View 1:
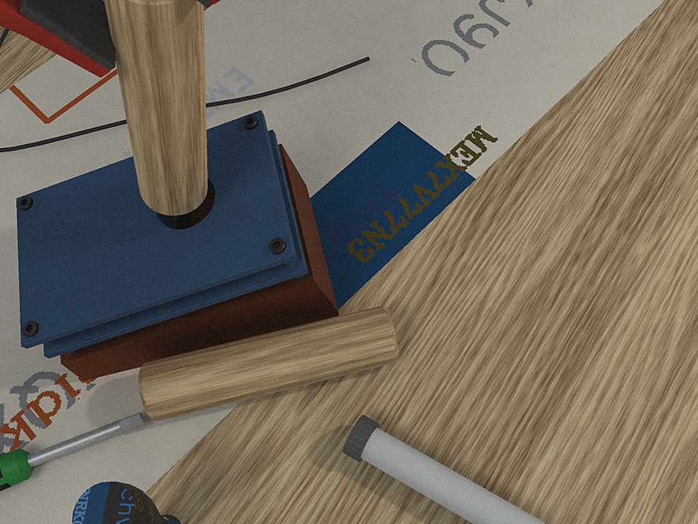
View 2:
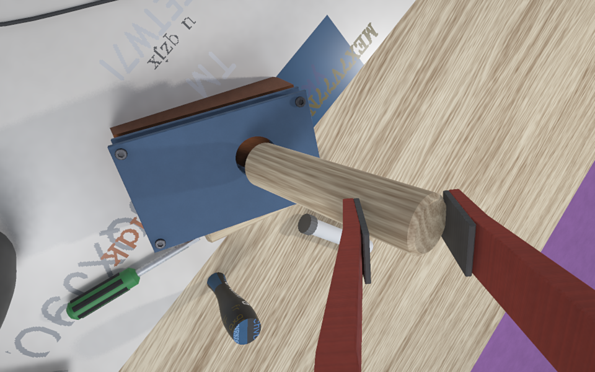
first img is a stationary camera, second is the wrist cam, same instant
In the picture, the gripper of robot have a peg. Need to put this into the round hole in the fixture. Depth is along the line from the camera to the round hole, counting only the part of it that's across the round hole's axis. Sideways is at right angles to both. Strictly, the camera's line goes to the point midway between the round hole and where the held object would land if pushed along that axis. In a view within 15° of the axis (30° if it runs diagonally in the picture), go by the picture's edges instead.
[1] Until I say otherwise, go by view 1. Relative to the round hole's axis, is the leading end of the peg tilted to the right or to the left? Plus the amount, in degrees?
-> Left, 19 degrees

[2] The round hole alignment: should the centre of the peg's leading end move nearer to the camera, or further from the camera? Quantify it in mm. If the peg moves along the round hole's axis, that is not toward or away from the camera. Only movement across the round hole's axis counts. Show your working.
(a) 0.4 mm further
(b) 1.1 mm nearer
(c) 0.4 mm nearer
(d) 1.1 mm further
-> View 1: leading end at (174, 189), round hole at (185, 200)
View 2: leading end at (261, 164), round hole at (257, 157)
Let g be the gap along the axis, d the offset away from view 1's camera, and s the offset to the right in view 1
s ≈ -0.1 mm
In view 1 it looks 6.1 mm out along the axis: 0.63 g + 0.78 d = 6.1
In view 2 it looks 5.0 mm out along the axis: 0.36 g - 0.92 d - 0.16 s = 5.0
Solving: g = 11.0 mm, d = -1.1 mm
=> d
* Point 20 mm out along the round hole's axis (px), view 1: (162, 176)
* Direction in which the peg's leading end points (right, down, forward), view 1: [-0.16, 0.43, 0.89]
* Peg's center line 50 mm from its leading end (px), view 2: (319, 185)
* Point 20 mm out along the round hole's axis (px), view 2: (264, 167)
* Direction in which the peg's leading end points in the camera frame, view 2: [-0.65, -0.25, 0.71]
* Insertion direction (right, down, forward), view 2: [-0.30, -0.36, 0.88]
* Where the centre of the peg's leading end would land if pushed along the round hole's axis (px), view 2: (257, 158)
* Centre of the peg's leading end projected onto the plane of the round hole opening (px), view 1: (186, 201)
